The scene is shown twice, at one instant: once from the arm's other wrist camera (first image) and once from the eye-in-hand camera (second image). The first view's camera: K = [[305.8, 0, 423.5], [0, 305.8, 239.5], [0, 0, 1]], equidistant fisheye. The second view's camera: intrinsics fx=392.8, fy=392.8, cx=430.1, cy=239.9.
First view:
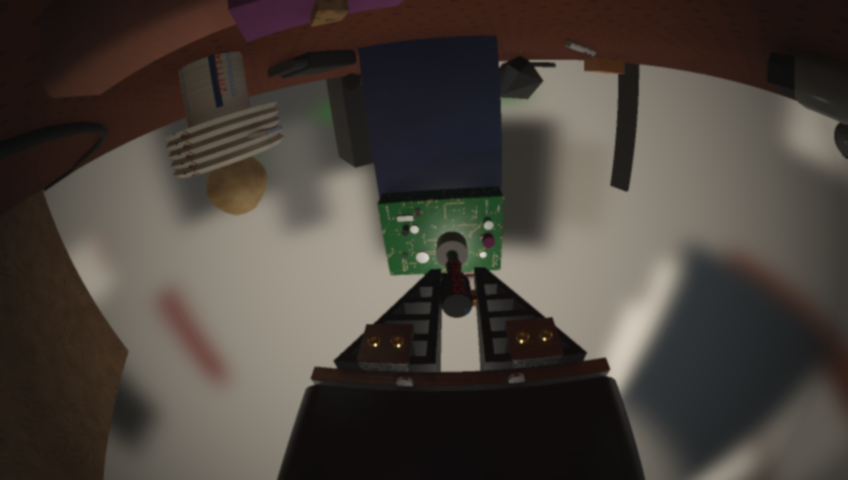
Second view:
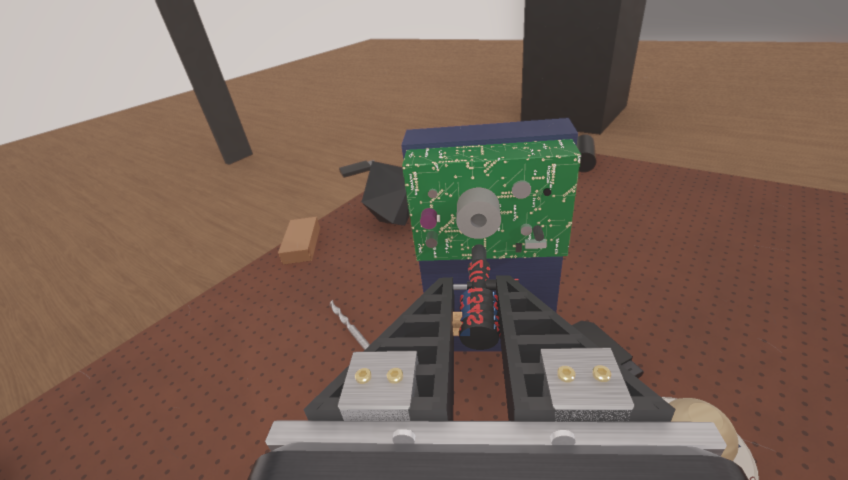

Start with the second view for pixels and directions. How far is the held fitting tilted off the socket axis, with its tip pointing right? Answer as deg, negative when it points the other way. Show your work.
Tip at (478, 248)
30 mm back along its center line: (479, 306)
If it were straight, that would be at (481, 302)
The difference has a component of 2.2 px left
At about 2.97 px/mm, that's 2.2 / 2.97 = 0.7 mm
Its back end leans asin(0.7 / 30) = 1° that way, so its tip points right
=> 1
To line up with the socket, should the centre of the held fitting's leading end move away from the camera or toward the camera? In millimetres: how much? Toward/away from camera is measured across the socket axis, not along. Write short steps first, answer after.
The second view: tip at (478, 248), socket at (478, 220)
The first view: tip at (452, 255), socket at (452, 255)
Let g be the gap along the axis, d the offset away from the second view's camera, and s the offset to the right in the second view
s ≈ -0.3 mm
In the second view it looks 11.2 mm out along the axis: 0.54 g + 0.84 d = 11.2
In the first view it looks 0.4 mm out along the axis: 0.54 g - 0.84 d + 0.01 s = 0.4
Solving: g = 10.7 mm, d = 6.4 mm
=> Toward, 6.4 mm
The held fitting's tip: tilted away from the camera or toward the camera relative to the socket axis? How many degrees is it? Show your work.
Tip at (478, 248)
30 mm back along its center line: (479, 306)
If it were straight, that would be at (481, 302)
The difference has a component of 4.7 px away from the camera
At about 2.11 px/mm, that's 4.7 / 2.11 = 2.2 mm
Its back end leans asin(2.2 / 30) = 4° that way, so its tip points toward the camera
=> Toward, 4°
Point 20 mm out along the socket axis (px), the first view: (453, 276)
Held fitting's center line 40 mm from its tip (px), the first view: (456, 302)
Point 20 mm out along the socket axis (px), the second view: (479, 249)
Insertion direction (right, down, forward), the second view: [0.08, -0.58, 0.81]
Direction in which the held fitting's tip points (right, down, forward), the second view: [0.09, -0.64, 0.76]
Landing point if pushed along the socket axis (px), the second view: (478, 233)
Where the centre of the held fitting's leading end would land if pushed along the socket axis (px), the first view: (452, 245)
